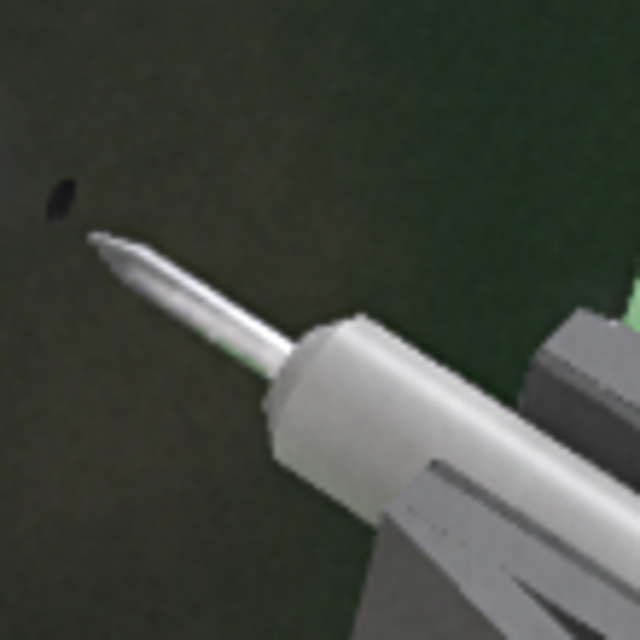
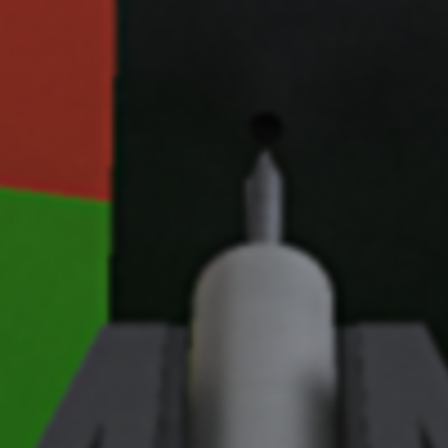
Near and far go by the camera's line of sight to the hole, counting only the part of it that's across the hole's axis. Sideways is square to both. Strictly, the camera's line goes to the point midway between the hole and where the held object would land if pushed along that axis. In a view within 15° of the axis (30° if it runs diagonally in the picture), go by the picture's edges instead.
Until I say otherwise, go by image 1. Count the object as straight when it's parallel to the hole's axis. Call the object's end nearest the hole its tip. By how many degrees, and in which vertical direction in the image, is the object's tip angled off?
5° up
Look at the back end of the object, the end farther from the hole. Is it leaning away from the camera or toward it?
Away
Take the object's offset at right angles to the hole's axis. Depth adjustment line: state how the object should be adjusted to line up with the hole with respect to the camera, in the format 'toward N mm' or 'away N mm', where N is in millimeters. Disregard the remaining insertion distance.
toward 1.1 mm
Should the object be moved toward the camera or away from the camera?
toward the camera
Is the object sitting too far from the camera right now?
Yes
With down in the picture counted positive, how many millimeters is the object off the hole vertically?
1.0 mm
